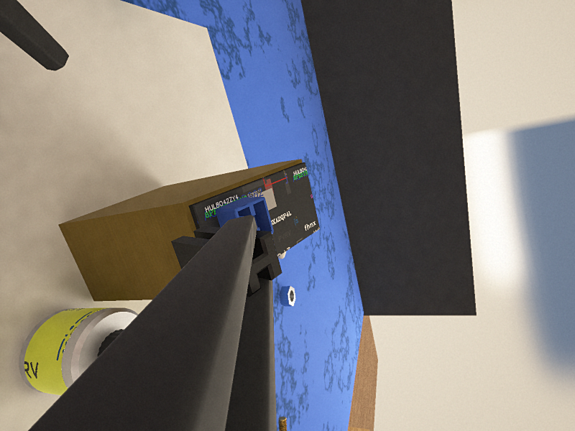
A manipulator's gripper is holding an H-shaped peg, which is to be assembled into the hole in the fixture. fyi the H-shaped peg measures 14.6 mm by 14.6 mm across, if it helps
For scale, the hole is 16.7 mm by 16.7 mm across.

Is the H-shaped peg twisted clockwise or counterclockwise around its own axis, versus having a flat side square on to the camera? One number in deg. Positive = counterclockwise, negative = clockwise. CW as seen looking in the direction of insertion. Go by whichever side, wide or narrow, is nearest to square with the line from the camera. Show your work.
Across its tip, its midline runs from [187, 235] to [198, 264]
Square to the camera, that would run from [196, 234] to [189, 266]
So it's rolled about 36° counterclockwise
=> 36

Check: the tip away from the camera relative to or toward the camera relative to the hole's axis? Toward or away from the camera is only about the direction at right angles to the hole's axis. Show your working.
Tip at [193, 250], hole at [255, 221]
Gap along the axis ≈ 2.4 mm
Pushed straight in, it lands at [190, 249]
Its miss has a component of 61.2 px toward the camera
Scale that way ≈ 1.9 px/mm
Offset = 61.2 / 1.9 = 32.2 mm
=> toward

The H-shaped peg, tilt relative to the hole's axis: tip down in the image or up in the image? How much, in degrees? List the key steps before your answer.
Tip at [193, 250]
30 mm back along its center line: [239, 259]
If it were straight, that would be at [239, 259]
The difference has a component of 0.0 px down in the image
At about 3.1 px/mm, that's 0.0 / 3.1 = 0.0 mm
Its back end leans asin(0.0 / 30) = 0° that way
=> 0 degrees

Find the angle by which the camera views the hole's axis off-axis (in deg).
40 degrees

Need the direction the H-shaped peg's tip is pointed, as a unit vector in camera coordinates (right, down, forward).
[-0.72, -0.01, 0.69]

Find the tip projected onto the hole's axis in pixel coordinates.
[258, 222]

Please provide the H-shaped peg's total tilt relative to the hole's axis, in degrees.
0 degrees
